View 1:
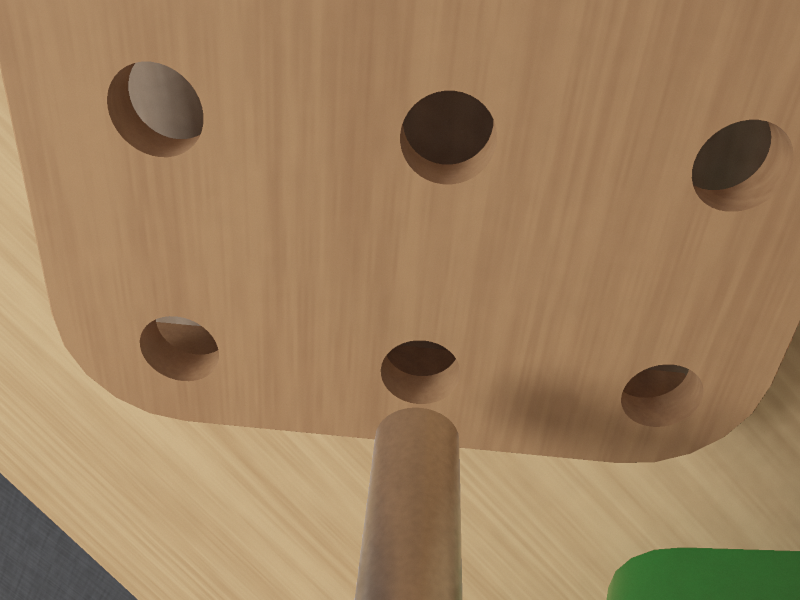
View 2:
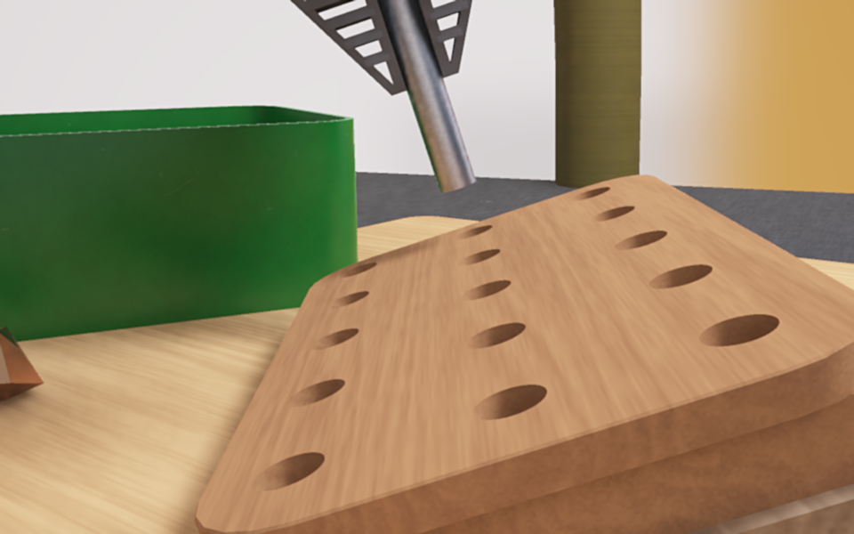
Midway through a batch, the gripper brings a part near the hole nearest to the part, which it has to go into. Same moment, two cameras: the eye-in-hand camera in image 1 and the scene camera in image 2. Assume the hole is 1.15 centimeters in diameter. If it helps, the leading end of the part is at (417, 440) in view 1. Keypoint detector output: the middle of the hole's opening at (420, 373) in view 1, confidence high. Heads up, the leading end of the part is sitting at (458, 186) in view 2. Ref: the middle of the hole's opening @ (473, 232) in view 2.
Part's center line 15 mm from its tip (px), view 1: (412, 534)
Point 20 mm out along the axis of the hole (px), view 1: (415, 474)
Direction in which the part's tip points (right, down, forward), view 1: [0.06, -0.52, 0.85]
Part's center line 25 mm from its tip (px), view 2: (430, 101)
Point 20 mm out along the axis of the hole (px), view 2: (451, 166)
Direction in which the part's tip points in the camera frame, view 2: [0.32, 0.93, 0.20]
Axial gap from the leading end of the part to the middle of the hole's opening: 14.0 mm
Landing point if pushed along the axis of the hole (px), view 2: (473, 232)
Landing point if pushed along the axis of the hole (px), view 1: (420, 373)
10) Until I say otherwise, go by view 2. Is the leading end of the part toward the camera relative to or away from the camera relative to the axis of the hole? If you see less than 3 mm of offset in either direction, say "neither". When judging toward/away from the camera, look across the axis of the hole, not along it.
neither
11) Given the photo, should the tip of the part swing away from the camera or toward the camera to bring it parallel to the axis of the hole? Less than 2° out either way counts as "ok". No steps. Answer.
ok
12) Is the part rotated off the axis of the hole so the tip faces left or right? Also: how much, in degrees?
0.2° left
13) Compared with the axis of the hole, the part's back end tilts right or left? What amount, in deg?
0.2° right
